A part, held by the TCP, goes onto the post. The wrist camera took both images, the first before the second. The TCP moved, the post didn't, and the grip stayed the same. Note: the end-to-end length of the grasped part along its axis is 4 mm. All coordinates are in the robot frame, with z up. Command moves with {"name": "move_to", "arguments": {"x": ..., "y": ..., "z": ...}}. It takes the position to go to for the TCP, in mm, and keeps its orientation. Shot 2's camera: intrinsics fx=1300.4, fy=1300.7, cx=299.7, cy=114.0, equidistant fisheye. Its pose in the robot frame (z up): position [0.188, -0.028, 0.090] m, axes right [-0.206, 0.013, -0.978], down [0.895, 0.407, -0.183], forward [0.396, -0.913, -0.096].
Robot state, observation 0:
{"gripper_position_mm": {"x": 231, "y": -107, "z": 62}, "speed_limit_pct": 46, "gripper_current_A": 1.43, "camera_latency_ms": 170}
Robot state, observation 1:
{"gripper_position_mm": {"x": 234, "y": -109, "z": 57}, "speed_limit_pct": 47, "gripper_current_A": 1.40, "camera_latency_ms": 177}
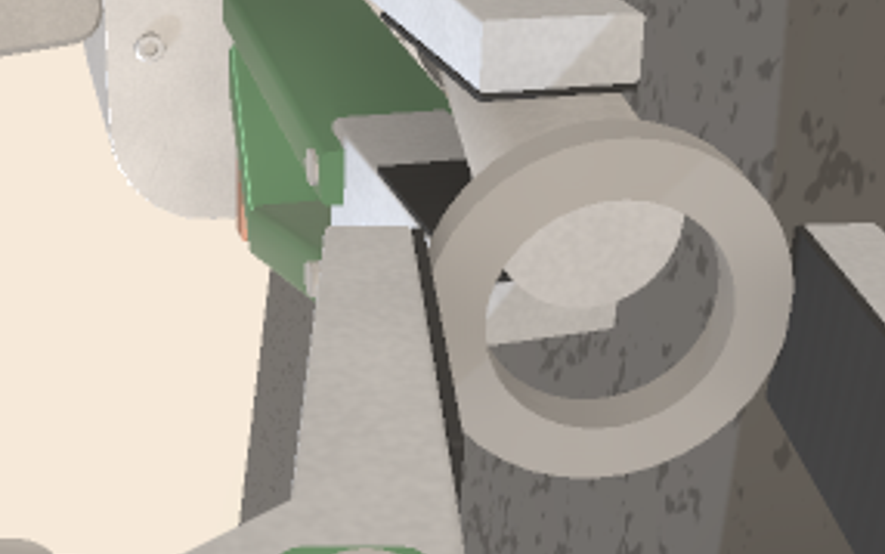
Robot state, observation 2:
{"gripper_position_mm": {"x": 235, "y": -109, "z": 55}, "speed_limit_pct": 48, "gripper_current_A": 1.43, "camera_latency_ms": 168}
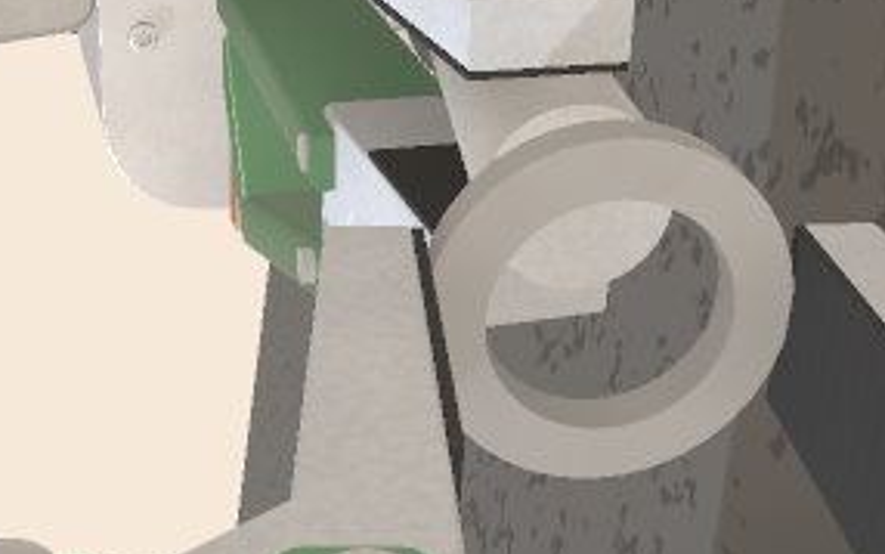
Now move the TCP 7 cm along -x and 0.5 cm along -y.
{"name": "move_to", "arguments": {"x": 165, "y": -114, "z": 55}}
